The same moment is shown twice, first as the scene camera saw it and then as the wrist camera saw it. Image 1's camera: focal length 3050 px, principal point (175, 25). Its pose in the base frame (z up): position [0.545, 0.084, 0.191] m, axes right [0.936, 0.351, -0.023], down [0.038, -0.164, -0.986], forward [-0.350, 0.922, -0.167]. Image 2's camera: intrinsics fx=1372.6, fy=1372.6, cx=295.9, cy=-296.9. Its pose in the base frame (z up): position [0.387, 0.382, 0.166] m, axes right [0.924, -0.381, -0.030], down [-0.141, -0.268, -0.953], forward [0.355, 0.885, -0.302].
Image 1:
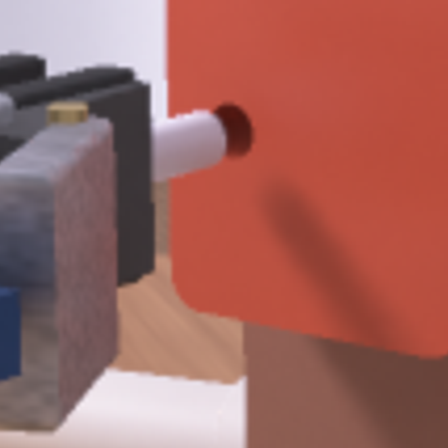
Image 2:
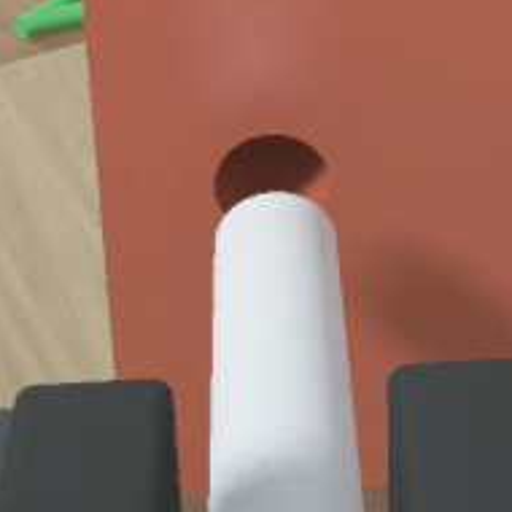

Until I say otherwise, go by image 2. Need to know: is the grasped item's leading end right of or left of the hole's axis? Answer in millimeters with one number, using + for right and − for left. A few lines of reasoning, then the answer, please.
Tip at (275, 243), hole at (272, 184)
Gap along the axis ≈ 5.5 mm
Pushed straight in, it lands at (273, 185)
Its miss has a component of 0.8 px right
Scale that way ≈ 15.63 px/mm
Offset = 0.8 / 15.63 = 0.1 mm
Final answer: 0.1
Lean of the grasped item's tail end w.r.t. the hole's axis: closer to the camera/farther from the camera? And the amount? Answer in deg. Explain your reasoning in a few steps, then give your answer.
Tip at (275, 243)
10 mm back along its center line: (280, 370)
If it were straight, that would be at (281, 370)
The difference has a component of 0.0 px farther from the camera
At about 15.16 px/mm, that's 0.0 / 15.16 = 0.0 mm
Its tail end leans asin(0.0 / 10) = 0° that way
Final answer: 0°
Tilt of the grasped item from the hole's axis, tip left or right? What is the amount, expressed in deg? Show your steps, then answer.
Tip at (275, 243)
10 mm back along its center line: (280, 370)
If it were straight, that would be at (281, 370)
The difference has a component of 0.4 px left
At about 18.81 px/mm, that's 0.4 / 18.81 = 0.0 mm
Its tail end leans asin(0.0 / 10) = 0° that way
Final answer: 0°
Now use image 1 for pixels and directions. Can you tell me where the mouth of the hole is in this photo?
(231, 131)
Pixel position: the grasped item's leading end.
(204, 139)
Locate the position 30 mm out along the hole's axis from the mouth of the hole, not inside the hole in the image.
(76, 172)
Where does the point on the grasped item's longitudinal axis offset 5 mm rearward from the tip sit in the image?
(179, 145)
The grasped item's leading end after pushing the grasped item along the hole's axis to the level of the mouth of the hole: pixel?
(231, 132)
